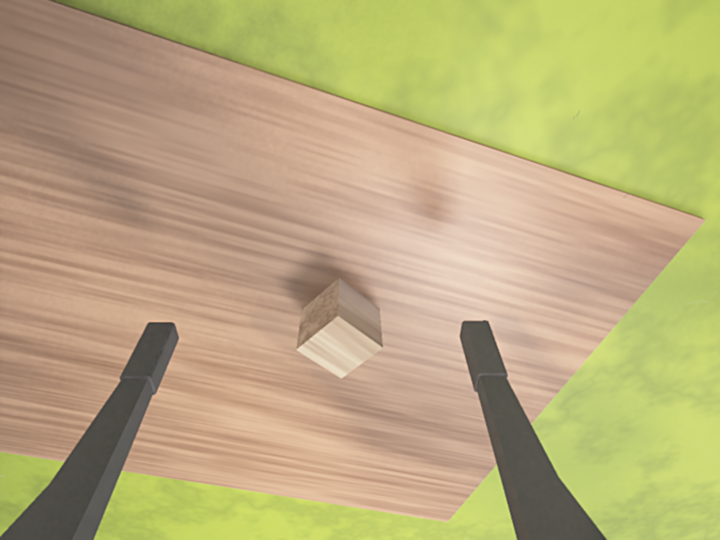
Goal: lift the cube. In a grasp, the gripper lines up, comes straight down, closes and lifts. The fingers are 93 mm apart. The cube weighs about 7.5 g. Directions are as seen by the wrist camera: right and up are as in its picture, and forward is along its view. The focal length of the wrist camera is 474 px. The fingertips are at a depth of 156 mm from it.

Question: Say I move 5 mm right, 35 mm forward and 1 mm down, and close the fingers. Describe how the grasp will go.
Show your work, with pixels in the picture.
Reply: Open fingertips: [222, 322] and [453, 321]
Their height above the table: 9 mm
Way in: clear.
The fingers overlap it by 15 mm from their tips.
Width at the pads: 32 mm
Once gripped, the pads press on it head-on.
Weight: about 7.5 g
Center of mass: [340, 328], 1 mm horizontally from the middle of where it's gripped
The pads can hold that.
Answer: It's held firmly, and lifts cleanly.

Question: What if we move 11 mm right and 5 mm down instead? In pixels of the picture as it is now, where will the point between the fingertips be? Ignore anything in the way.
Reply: [353, 345]

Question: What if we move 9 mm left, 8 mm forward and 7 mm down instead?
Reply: [294, 346]

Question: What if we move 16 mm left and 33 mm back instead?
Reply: [245, 345]

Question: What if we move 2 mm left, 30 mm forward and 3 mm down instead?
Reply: [320, 328]

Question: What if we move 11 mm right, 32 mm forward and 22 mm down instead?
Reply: [354, 374]

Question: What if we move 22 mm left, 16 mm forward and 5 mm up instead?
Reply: [262, 309]

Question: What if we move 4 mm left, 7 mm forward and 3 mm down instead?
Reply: [310, 336]
